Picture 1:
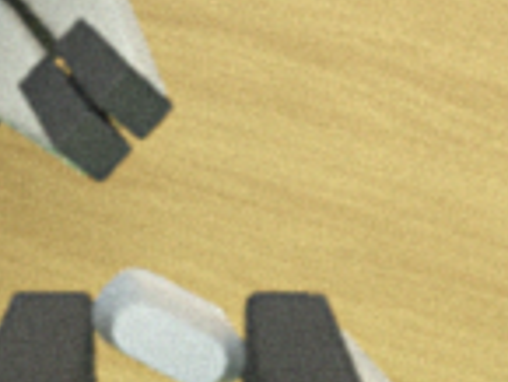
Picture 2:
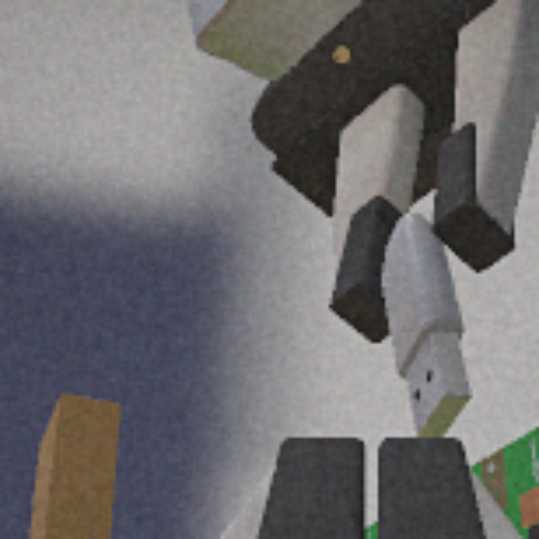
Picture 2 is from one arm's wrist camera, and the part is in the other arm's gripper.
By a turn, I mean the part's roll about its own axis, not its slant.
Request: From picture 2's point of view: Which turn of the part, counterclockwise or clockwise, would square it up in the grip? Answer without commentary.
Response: clockwise
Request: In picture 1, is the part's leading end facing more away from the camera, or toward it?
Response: away
